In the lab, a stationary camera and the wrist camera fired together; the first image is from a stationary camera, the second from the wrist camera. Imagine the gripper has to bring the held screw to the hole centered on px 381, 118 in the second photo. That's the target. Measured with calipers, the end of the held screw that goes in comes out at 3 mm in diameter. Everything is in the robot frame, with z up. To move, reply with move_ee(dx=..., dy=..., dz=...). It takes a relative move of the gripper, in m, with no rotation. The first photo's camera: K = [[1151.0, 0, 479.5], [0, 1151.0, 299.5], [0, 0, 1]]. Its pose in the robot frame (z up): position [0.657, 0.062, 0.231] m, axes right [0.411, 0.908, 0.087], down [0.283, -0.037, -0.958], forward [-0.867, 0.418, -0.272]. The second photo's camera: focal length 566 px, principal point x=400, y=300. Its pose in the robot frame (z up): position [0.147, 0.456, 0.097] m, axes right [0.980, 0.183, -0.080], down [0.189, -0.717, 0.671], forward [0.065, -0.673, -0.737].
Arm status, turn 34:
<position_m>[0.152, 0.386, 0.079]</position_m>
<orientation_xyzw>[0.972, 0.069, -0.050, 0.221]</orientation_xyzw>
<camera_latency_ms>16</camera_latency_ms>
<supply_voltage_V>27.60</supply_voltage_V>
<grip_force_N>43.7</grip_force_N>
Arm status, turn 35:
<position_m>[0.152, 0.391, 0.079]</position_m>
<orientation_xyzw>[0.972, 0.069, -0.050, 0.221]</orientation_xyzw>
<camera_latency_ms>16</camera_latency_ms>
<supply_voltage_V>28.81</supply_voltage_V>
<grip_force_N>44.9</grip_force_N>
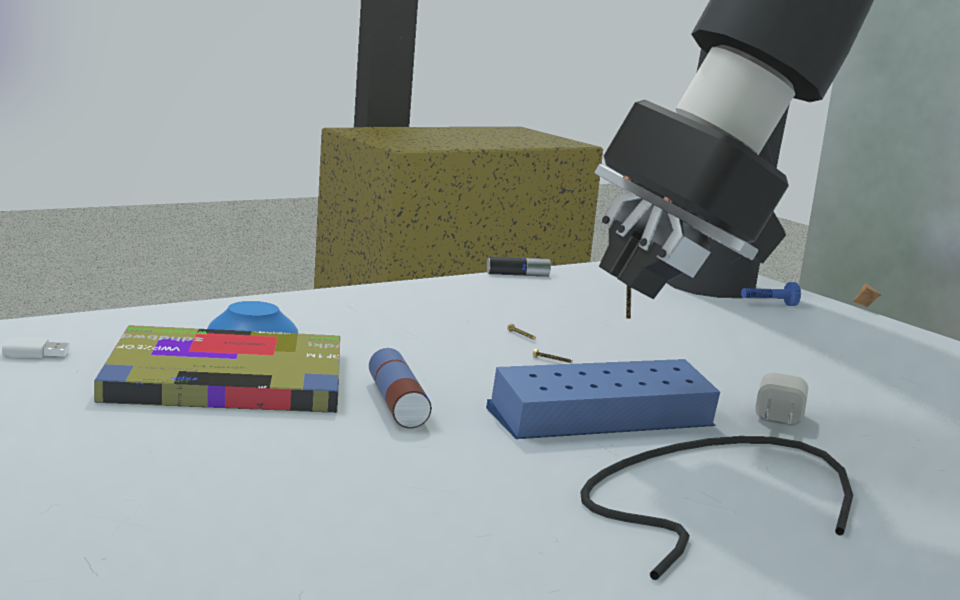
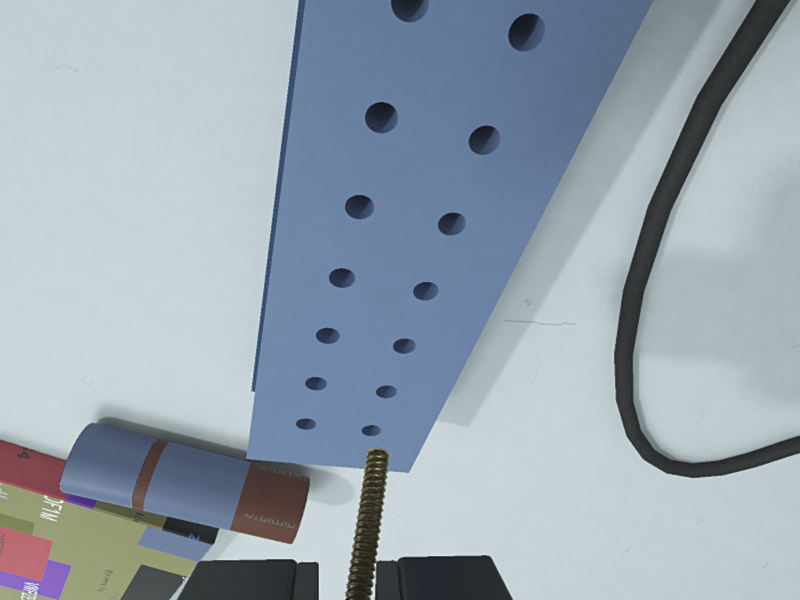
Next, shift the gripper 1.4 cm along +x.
move_ee(dx=0.014, dy=0.000, dz=0.000)
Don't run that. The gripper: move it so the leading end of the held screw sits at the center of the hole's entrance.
move_ee(dx=-0.008, dy=0.026, dz=-0.034)
